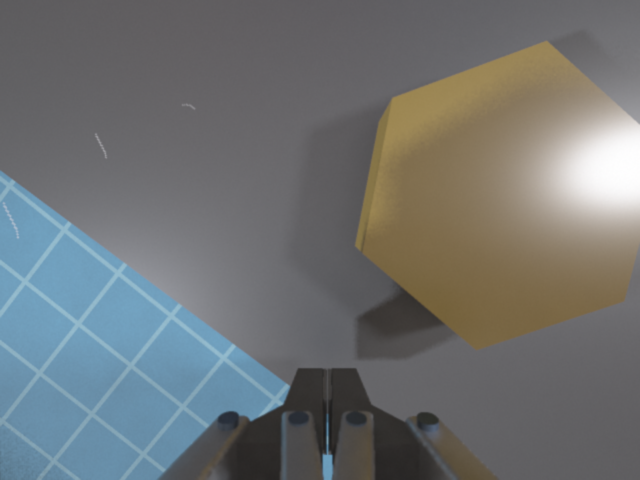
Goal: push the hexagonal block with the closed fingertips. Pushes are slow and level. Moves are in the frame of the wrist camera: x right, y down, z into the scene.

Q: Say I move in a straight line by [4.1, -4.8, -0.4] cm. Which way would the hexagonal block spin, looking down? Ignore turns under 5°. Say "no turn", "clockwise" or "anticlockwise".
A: no turn
